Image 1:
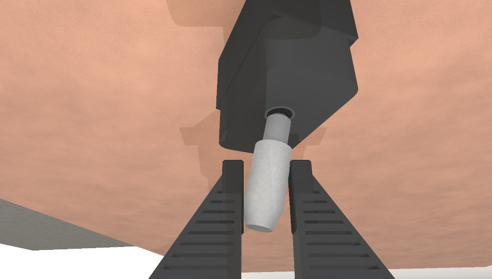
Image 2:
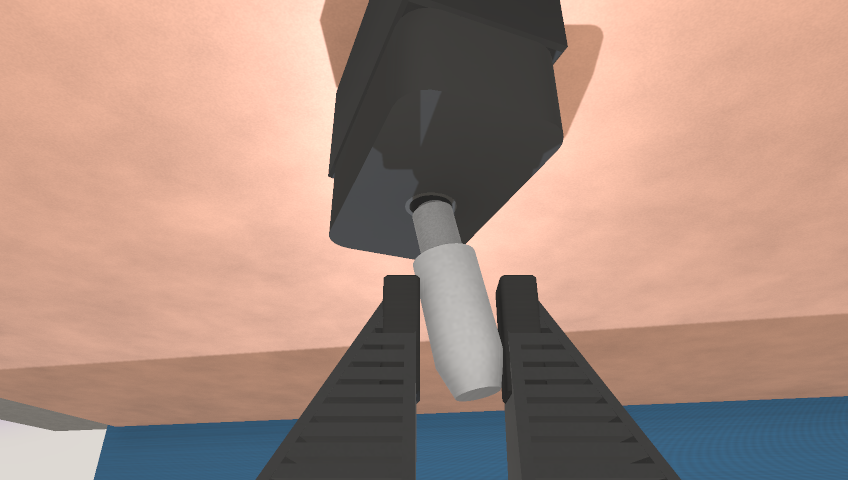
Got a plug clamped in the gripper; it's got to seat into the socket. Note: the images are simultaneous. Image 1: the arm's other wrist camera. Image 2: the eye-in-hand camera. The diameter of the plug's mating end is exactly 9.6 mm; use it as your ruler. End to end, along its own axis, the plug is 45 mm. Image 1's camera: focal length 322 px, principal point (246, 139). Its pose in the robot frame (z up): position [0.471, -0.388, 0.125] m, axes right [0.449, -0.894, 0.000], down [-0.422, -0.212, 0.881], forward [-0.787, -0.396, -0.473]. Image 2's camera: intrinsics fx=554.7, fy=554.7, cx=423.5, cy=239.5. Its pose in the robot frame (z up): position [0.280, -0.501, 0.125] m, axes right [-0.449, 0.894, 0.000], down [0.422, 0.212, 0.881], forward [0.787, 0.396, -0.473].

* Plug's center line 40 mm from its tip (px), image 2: (472, 371)
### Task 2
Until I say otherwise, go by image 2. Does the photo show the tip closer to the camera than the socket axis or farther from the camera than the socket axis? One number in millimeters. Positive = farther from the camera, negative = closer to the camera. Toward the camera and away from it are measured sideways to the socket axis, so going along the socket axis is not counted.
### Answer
-0.7
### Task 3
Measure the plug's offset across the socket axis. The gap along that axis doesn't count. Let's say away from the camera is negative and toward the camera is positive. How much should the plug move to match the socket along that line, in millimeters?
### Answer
-0.7 mm
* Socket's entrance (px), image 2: (430, 206)
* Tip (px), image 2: (431, 208)
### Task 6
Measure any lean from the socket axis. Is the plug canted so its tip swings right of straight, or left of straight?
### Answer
Left
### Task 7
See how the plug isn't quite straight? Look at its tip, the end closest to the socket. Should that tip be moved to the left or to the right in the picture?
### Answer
Right
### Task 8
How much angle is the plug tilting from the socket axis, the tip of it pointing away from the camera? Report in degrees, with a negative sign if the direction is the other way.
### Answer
+1
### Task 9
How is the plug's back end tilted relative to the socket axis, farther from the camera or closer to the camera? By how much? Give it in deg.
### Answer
Closer, 1 deg
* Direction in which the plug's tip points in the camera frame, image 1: [0.20, -0.87, 0.44]
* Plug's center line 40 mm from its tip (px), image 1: (261, 215)
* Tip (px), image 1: (279, 117)
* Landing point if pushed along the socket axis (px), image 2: (431, 205)
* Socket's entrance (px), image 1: (279, 114)
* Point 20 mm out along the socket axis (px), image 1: (282, 160)
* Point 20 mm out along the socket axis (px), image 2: (431, 283)
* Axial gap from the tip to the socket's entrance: 0.8 mm
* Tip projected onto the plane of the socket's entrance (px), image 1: (279, 115)
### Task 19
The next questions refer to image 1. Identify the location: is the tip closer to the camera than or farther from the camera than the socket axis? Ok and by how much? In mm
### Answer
Farther, 0.7 mm
